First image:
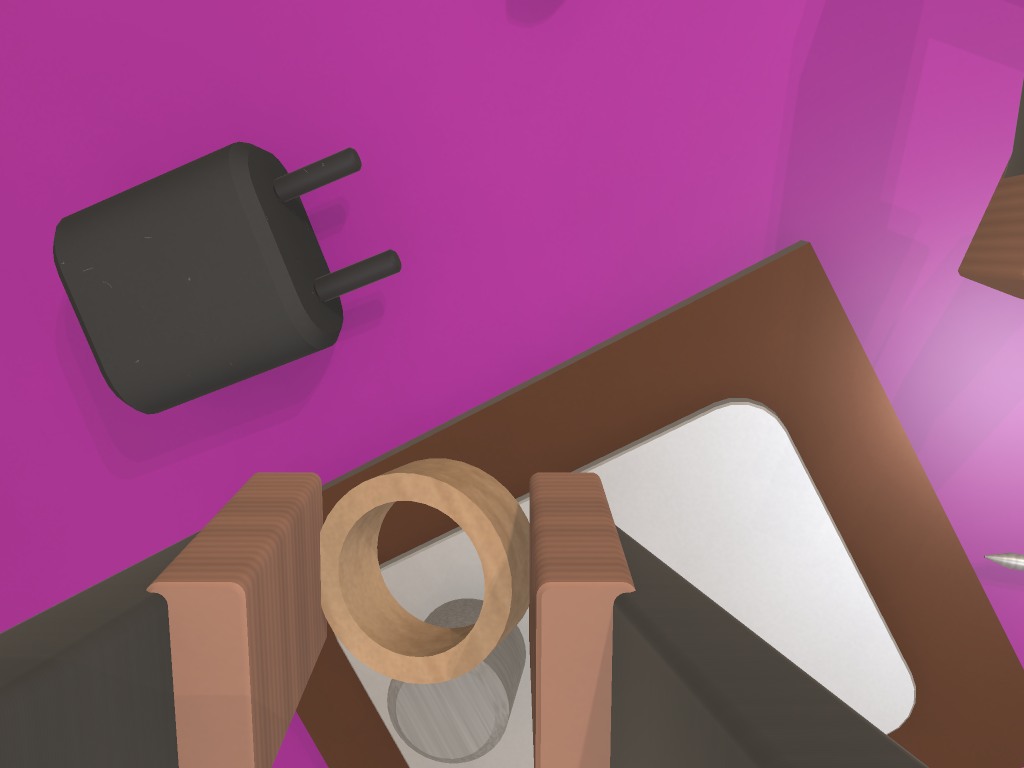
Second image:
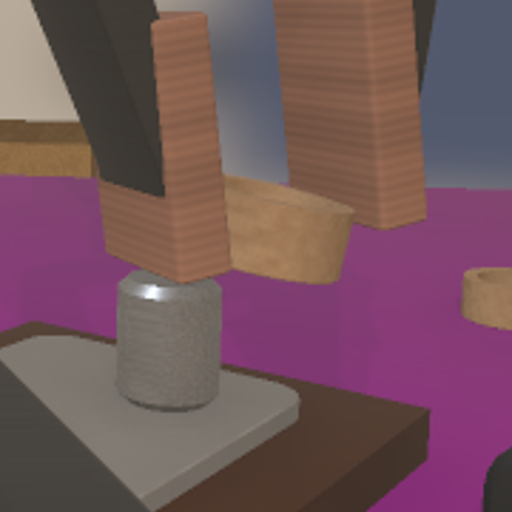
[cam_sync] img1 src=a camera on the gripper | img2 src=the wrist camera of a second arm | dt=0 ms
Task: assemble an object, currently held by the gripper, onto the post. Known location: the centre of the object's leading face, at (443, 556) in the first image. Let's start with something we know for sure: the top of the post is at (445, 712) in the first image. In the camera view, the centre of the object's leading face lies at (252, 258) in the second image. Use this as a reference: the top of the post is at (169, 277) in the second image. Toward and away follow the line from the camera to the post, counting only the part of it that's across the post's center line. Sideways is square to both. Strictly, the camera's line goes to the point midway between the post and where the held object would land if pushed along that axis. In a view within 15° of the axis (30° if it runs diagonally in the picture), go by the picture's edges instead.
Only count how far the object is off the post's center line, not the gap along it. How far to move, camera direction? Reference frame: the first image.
28.4 mm away from the camera.
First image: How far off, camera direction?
28.4 mm too close to the camera.
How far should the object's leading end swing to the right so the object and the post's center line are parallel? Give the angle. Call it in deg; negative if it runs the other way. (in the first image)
-11
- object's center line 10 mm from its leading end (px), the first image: (415, 575)
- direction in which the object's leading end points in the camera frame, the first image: [0.32, -0.10, 0.94]
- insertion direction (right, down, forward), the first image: [0.14, -0.17, 0.97]
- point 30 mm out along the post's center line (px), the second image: (173, 126)
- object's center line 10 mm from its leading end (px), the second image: (265, 202)
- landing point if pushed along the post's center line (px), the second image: (250, 318)
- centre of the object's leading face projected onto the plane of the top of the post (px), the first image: (458, 533)
